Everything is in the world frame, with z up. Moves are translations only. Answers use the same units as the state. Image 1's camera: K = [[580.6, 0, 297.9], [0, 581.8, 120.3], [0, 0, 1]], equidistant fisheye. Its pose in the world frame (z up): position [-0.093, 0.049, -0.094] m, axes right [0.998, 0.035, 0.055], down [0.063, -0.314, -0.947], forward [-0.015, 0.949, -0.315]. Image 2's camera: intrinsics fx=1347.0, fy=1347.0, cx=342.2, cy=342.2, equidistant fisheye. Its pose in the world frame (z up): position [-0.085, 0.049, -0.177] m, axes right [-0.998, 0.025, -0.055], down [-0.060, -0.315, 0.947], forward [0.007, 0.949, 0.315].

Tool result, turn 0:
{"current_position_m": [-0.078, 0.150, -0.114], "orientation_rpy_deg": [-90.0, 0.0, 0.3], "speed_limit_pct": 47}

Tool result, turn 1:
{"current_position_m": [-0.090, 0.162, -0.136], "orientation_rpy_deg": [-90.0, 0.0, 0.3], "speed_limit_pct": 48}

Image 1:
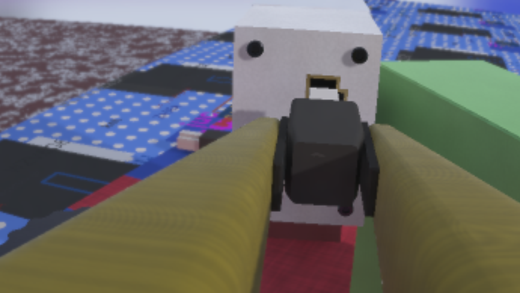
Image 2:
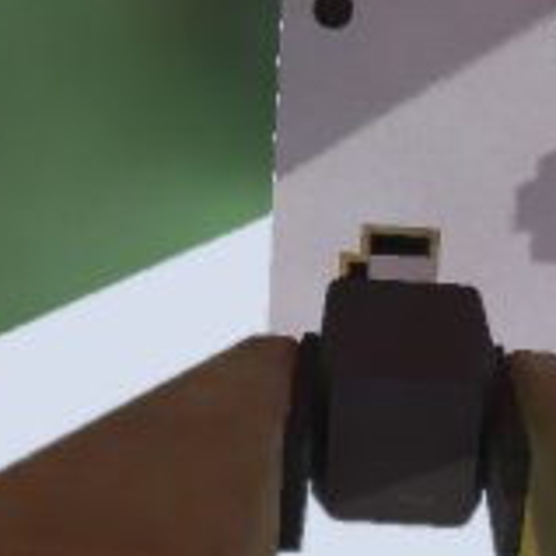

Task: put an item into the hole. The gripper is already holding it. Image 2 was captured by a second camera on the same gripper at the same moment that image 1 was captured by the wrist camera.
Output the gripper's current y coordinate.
0.162 m

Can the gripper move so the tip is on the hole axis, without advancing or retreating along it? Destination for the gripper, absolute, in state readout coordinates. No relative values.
[-0.090, 0.162, -0.136]

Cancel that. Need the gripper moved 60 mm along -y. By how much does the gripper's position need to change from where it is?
[0.000, -0.060, 0.000]
